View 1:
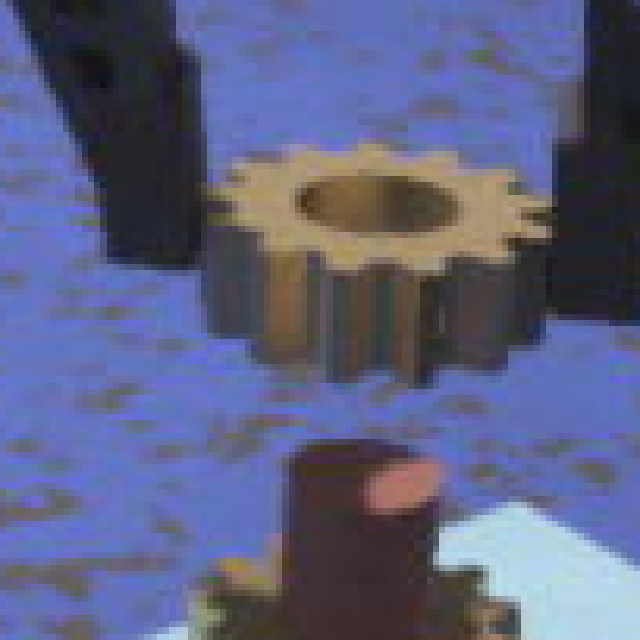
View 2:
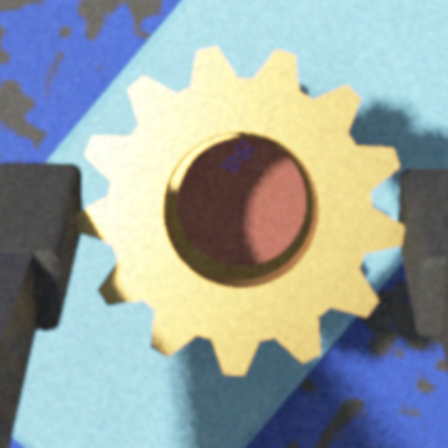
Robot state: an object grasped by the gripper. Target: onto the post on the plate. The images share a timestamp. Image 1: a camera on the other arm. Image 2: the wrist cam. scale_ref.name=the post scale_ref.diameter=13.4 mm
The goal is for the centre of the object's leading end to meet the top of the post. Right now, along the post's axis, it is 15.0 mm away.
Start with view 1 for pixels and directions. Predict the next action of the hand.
It's lined up and straight, so guide it straight on.
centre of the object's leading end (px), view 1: (372, 312)
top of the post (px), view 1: (363, 473)
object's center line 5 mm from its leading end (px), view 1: (375, 256)
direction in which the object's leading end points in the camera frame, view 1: [-0.03, 0.93, 0.36]
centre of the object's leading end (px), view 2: (240, 206)
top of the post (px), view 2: (241, 201)
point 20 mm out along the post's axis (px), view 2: (240, 207)
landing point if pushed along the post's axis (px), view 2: (240, 202)
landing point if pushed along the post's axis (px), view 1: (363, 474)
